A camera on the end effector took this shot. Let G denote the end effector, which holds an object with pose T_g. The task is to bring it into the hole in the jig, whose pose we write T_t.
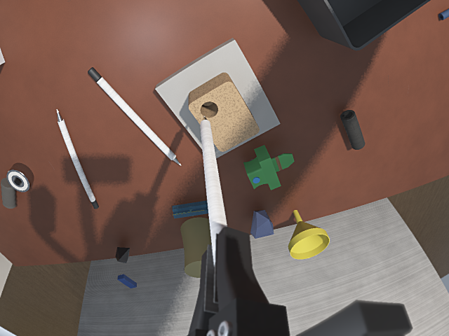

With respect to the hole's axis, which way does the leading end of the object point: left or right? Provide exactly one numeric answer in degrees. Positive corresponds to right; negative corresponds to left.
0

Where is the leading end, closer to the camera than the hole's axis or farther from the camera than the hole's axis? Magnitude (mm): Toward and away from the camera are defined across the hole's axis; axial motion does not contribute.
closer, 2 mm

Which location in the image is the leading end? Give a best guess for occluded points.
(204, 116)

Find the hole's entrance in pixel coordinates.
(209, 109)

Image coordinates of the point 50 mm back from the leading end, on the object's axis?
(208, 151)

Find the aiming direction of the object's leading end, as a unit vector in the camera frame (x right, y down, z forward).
[-0.11, -0.61, 0.78]

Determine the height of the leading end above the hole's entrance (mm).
15 mm

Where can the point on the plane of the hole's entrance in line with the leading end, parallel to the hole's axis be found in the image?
(203, 108)
